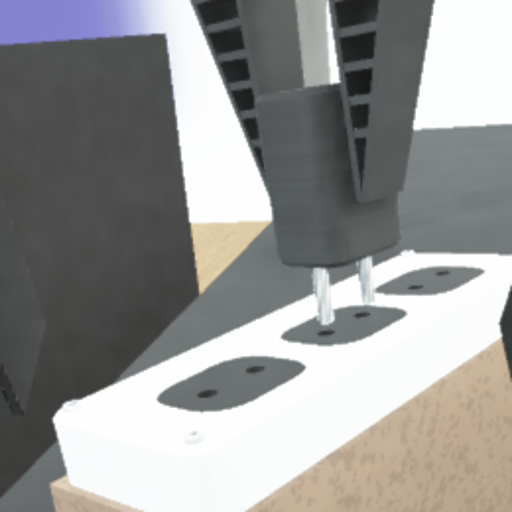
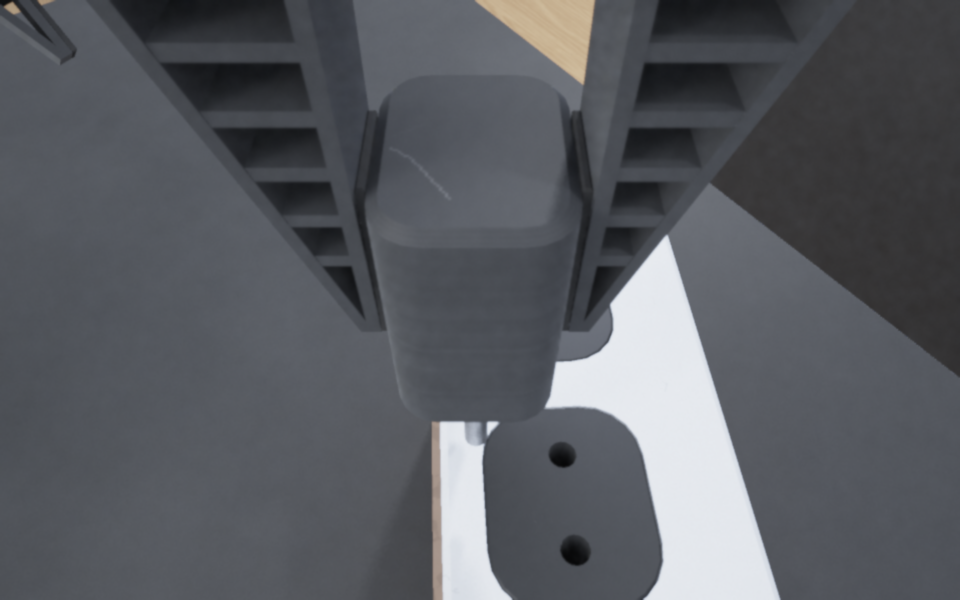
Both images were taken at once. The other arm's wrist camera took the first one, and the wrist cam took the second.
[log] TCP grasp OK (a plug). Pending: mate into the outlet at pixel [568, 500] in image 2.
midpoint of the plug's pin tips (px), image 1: (348, 312)
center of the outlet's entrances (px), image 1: (344, 323)
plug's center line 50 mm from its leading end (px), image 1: (325, 131)
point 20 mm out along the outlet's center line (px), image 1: (336, 262)
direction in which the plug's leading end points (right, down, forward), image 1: [0.15, 0.93, 0.34]
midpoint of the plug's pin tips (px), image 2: (476, 392)
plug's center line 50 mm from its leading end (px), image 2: (474, 210)
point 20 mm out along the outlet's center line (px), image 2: (581, 456)
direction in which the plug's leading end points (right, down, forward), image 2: [0.00, 0.61, 0.79]
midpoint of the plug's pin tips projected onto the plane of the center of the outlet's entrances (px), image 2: (476, 418)
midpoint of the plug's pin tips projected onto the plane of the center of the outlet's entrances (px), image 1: (352, 347)
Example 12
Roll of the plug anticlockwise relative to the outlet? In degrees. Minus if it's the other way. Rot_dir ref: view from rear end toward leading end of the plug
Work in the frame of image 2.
-3
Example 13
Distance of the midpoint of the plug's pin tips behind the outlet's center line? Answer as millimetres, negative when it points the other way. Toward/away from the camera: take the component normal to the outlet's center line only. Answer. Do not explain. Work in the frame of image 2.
15
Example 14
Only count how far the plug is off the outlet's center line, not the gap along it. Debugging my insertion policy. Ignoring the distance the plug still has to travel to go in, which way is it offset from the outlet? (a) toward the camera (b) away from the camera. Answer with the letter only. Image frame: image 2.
b
